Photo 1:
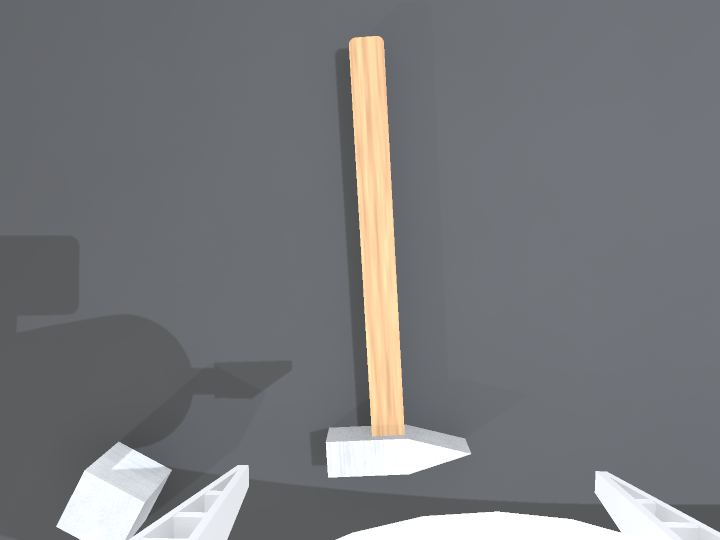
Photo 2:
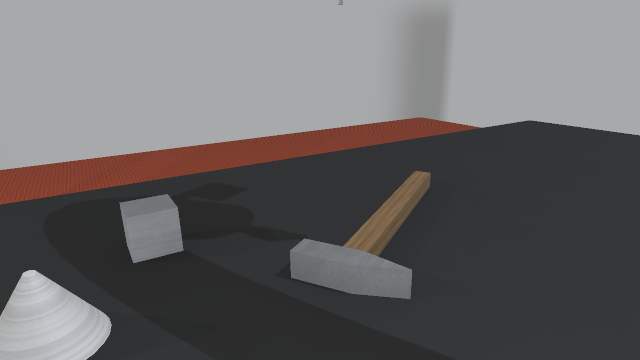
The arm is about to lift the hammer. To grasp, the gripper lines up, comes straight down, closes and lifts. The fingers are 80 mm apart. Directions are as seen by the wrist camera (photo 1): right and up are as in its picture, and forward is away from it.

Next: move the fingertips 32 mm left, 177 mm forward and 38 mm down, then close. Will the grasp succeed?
No
